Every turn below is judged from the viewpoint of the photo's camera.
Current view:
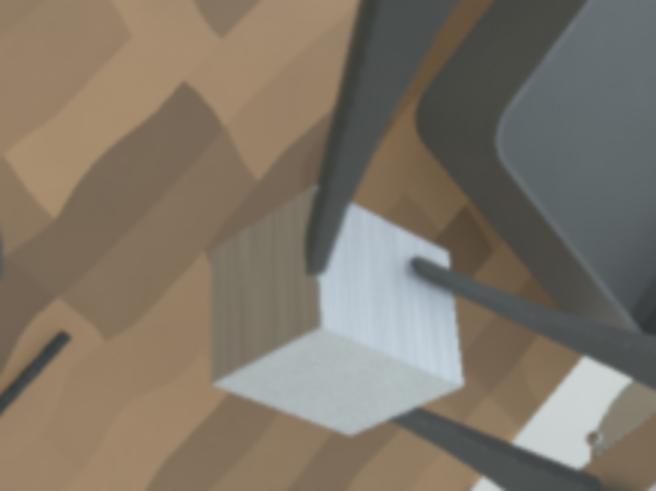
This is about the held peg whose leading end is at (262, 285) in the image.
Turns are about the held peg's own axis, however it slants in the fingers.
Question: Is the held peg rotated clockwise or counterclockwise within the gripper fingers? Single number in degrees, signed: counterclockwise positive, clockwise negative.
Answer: -17

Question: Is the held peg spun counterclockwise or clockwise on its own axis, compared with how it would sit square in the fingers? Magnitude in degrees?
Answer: clockwise, 17 deg
